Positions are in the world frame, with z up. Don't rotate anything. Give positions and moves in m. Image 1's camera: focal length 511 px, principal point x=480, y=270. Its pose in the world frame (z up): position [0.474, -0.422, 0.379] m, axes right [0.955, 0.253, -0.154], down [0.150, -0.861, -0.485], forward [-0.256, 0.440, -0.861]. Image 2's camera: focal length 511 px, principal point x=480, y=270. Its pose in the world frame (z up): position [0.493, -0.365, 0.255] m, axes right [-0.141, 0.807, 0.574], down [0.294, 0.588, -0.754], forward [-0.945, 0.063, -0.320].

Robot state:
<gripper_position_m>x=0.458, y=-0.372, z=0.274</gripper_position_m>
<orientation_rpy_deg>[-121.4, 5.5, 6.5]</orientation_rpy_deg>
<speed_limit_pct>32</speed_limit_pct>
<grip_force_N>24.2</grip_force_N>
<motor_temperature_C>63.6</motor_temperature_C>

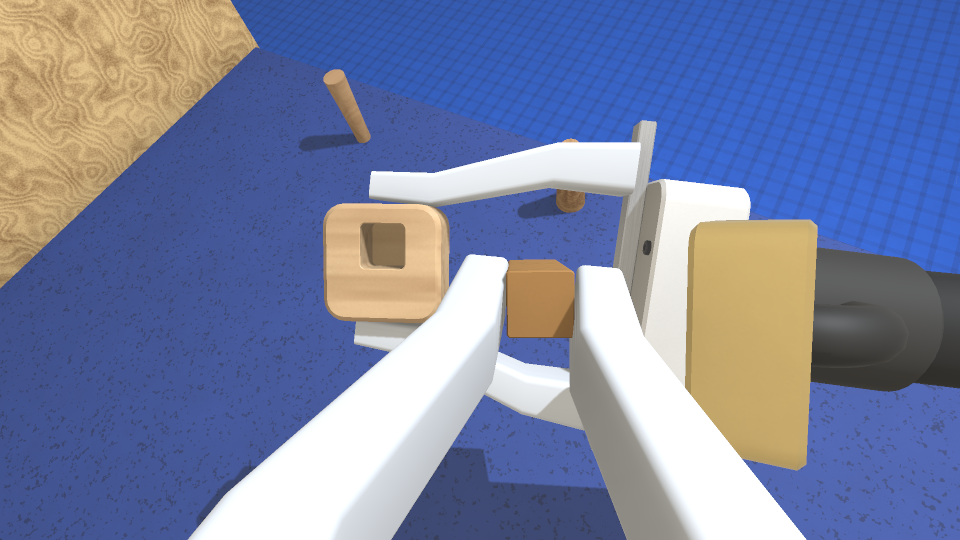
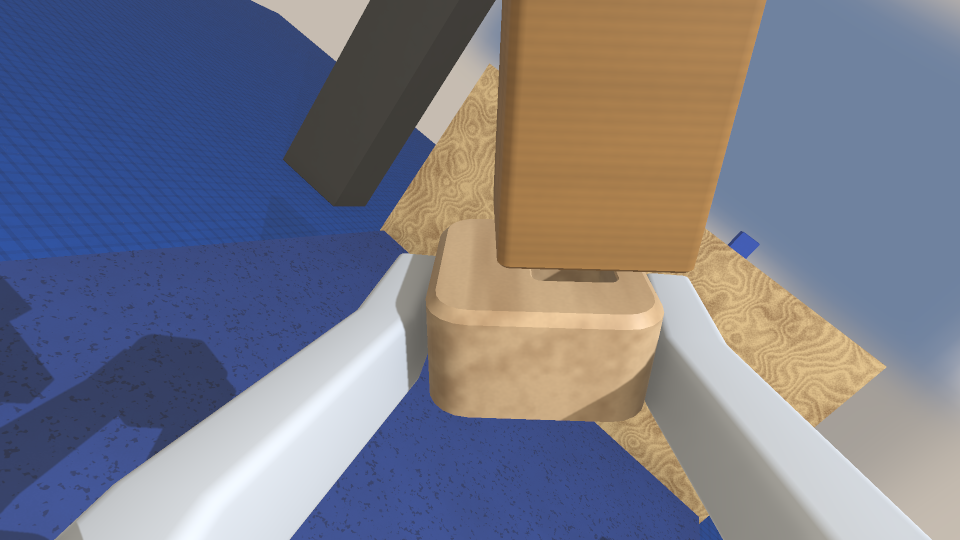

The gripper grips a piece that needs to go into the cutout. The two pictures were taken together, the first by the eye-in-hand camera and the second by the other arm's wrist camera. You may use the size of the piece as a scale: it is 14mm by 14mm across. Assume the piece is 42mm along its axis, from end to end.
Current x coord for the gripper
0.458 m
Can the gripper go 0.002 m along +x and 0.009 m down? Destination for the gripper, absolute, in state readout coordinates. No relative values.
x=0.460, y=-0.372, z=0.265
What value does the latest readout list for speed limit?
32%
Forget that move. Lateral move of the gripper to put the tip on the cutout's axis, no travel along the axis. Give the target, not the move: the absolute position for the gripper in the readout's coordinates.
x=0.406, y=-0.375, z=0.284
